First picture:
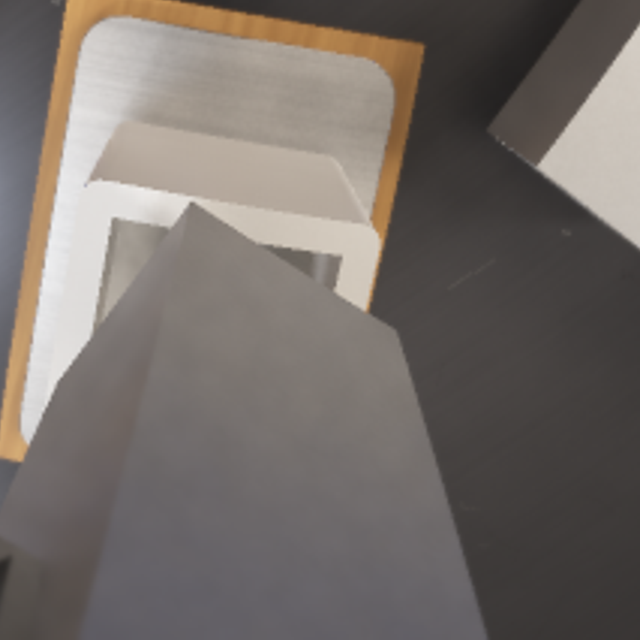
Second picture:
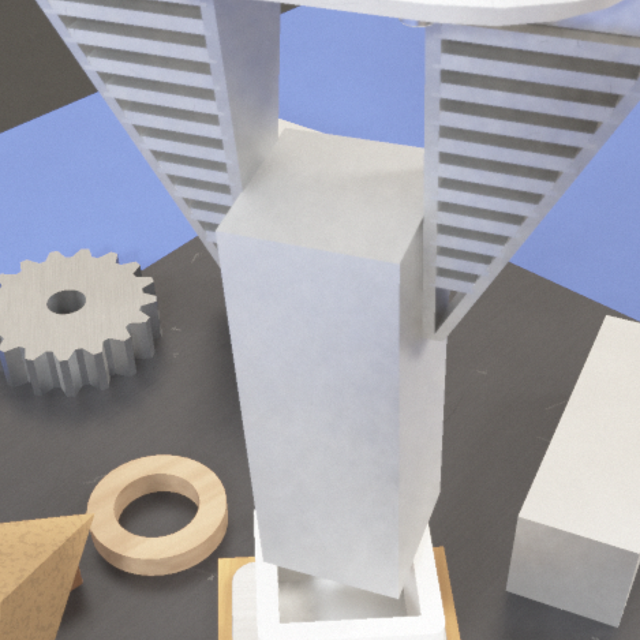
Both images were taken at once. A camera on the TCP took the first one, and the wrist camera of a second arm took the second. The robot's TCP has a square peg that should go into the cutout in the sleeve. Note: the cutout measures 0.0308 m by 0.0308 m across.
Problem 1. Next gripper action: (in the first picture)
Tilt the square peg's rear end 3 degrees to the right, pivoting on its tip. Turn it 24 degrees anticlockwise, as seen from its rear end. Shift the square peg 2.3 mm to the left and 1.9 mm away from the viewer. Then slide it straight in.

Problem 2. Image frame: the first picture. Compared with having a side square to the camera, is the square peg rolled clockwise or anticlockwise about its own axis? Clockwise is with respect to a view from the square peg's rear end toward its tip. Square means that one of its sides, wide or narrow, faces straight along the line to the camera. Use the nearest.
clockwise
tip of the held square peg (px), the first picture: [224, 360]
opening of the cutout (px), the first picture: [206, 343]
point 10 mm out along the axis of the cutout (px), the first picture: [205, 374]
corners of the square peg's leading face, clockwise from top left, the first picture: [191, 200], [396, 330], [253, 500], [57, 382]
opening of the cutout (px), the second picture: [344, 564]
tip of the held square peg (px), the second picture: [352, 526]
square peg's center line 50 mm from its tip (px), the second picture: [345, 360]
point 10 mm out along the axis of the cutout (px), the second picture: [345, 535]
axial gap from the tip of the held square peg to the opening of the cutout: 10.2 mm
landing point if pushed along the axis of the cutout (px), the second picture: [352, 556]
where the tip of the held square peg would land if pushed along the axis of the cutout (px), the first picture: [223, 330]

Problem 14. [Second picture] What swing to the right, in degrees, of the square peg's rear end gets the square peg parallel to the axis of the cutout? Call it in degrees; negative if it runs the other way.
+2
